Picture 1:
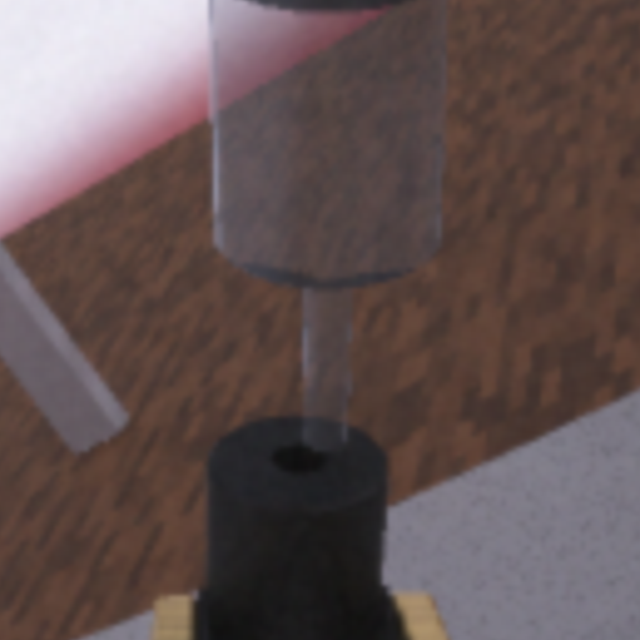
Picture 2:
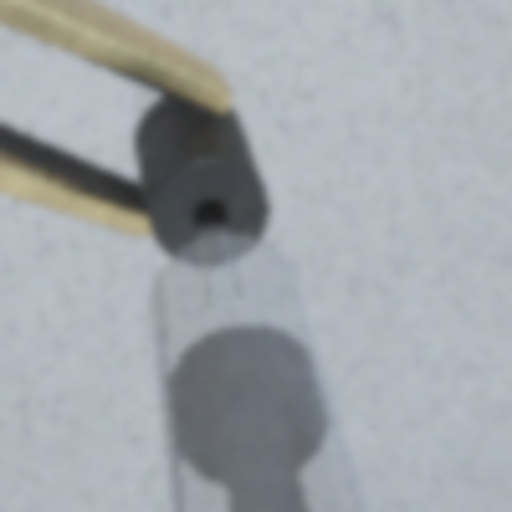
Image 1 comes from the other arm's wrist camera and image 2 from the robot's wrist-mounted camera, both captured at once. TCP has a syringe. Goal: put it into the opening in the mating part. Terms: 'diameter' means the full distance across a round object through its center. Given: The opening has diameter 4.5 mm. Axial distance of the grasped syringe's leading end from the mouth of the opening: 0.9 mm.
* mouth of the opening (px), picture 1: (298, 458)
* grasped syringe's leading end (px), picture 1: (325, 439)
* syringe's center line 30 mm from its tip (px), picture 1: (328, 108)
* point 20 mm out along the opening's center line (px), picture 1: (307, 238)
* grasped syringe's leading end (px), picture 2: (212, 238)
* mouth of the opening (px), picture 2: (210, 215)
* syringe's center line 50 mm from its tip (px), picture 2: (253, 438)
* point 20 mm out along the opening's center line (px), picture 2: (232, 292)
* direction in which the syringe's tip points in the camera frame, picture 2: [-0.05, -0.26, 0.96]
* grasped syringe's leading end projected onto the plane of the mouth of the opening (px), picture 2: (211, 234)
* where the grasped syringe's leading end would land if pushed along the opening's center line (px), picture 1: (325, 449)
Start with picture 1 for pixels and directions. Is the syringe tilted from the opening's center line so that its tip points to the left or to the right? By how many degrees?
right, 2°
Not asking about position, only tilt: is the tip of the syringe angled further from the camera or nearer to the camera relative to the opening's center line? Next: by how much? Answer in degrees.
further, 4°
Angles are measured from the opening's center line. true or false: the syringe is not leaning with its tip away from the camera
false
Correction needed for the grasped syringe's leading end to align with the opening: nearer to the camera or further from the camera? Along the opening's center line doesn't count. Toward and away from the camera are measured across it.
nearer
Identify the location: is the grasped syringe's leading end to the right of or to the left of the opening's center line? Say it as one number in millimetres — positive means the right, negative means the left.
2.2
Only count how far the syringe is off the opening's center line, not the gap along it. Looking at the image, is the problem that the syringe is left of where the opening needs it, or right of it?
It's right of it.
